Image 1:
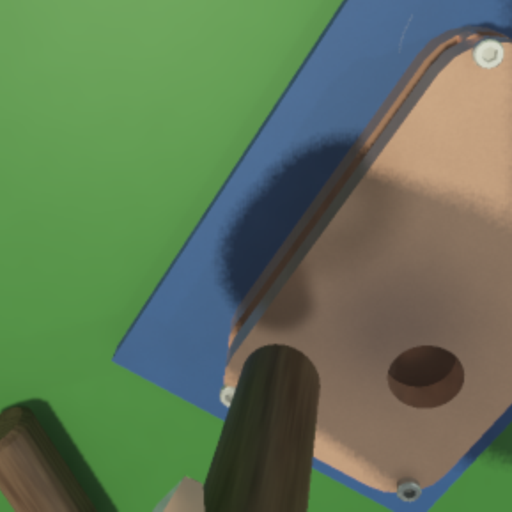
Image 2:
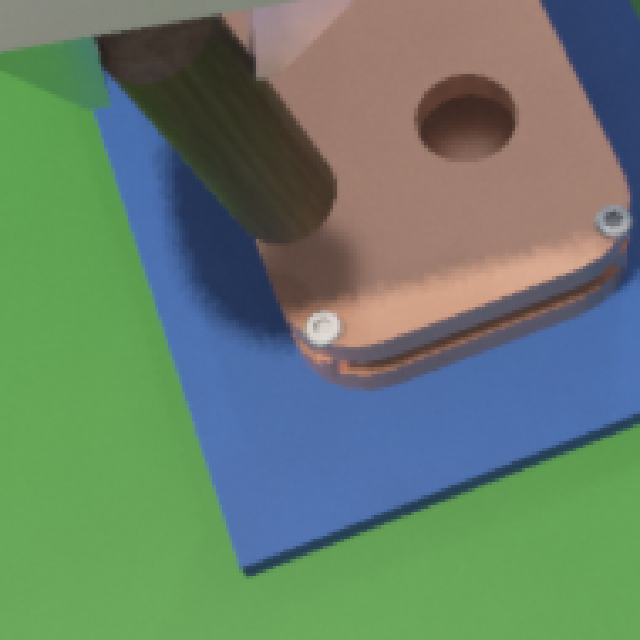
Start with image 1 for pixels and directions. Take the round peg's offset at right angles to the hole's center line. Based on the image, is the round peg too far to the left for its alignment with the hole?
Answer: Yes
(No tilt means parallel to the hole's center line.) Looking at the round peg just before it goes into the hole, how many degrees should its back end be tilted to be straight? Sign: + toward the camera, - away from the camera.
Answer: -10°
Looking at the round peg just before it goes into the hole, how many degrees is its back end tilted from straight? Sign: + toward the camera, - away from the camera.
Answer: +10°
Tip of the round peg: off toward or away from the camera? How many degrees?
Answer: Away, 10°
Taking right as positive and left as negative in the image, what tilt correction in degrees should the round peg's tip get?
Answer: -6°
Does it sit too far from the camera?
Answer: No.
